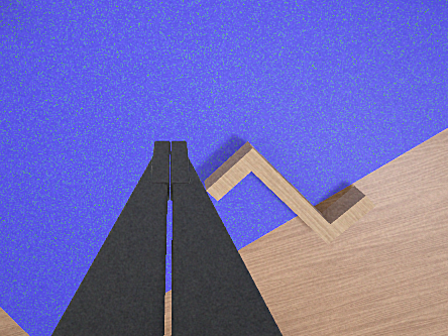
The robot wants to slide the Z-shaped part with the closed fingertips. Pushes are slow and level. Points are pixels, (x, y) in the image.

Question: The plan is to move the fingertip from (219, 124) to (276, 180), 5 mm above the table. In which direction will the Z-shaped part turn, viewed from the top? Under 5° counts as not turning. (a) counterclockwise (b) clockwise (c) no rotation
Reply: c
